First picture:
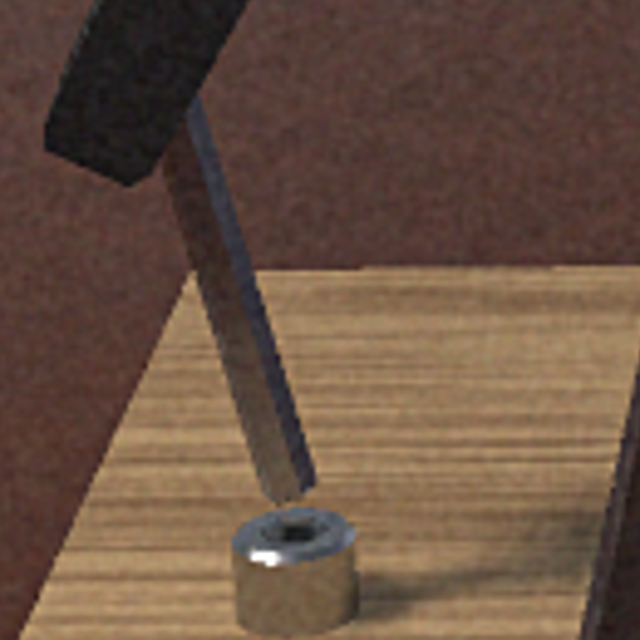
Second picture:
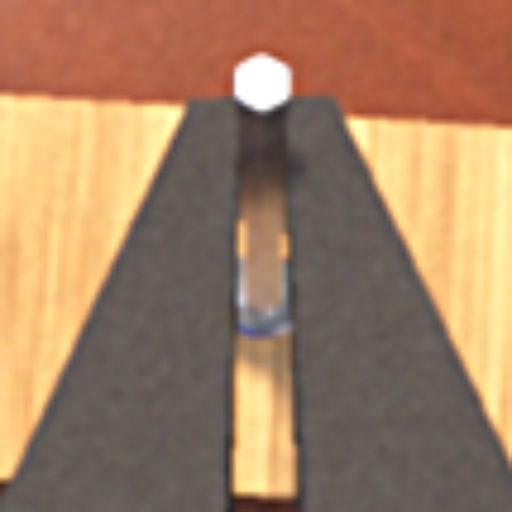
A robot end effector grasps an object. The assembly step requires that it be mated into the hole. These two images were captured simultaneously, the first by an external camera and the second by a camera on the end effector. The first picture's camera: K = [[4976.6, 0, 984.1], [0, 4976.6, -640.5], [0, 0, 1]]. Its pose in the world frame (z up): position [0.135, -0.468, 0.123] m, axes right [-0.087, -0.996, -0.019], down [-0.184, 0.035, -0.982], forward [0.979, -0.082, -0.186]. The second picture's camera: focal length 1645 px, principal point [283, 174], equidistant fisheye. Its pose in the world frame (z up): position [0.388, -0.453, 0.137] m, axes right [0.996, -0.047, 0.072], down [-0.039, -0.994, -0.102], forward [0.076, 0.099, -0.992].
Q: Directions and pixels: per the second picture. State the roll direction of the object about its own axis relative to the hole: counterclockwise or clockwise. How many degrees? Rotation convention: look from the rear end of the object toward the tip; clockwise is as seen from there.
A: Unclear from this view: somewhere between 2° clockwise and 26° counterclockwise. A closer look or another angle would help.
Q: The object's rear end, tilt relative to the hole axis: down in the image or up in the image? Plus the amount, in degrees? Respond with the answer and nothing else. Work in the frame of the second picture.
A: up, 13°
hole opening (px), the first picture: [293, 530]
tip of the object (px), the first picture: [291, 491]
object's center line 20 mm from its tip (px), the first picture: [190, 165]
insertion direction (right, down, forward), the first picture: [0.02, 0.98, 0.19]
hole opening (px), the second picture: [263, 293]
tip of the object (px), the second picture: [263, 293]
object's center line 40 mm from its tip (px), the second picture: [262, 103]
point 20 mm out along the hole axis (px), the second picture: [281, 284]
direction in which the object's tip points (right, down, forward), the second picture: [-0.01, 0.32, 0.95]
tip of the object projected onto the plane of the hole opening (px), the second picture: [261, 294]
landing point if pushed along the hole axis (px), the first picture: [293, 531]
